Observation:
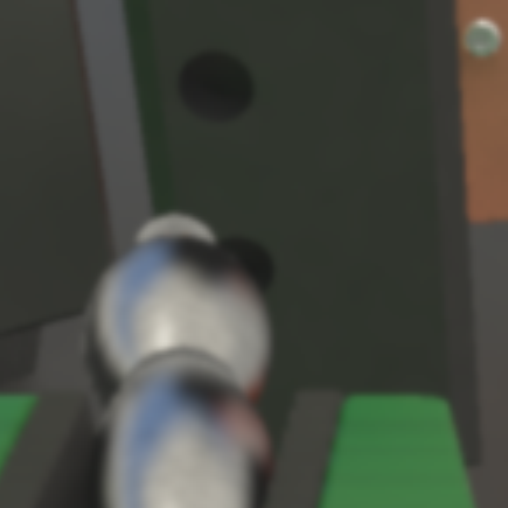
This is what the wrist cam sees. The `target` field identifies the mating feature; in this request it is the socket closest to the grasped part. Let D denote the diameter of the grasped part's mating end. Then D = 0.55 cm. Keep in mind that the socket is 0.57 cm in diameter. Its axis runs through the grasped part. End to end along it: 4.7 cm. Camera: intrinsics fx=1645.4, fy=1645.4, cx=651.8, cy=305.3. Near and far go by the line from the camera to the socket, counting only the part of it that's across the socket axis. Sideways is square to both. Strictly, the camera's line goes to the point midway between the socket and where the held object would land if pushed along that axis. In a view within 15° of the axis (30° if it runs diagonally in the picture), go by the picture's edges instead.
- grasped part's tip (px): [175, 254]
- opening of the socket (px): [216, 87]
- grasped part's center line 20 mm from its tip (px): [179, 358]
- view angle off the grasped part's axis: 17 degrees
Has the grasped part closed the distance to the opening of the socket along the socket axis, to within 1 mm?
no
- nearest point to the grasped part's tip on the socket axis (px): [182, 180]
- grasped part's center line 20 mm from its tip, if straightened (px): [128, 396]
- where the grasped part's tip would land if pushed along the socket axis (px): [209, 152]
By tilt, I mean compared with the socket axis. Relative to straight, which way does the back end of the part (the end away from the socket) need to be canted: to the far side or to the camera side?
Far side
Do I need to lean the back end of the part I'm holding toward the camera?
No.
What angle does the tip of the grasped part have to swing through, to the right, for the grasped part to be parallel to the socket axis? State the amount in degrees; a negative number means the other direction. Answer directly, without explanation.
5
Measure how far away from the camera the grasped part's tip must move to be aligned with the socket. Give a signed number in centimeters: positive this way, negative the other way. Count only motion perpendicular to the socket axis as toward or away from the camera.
-0.52
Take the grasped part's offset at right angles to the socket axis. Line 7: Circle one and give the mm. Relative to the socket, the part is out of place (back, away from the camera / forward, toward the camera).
Back, away from the camera, 5.2 mm
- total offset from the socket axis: 0.53 cm
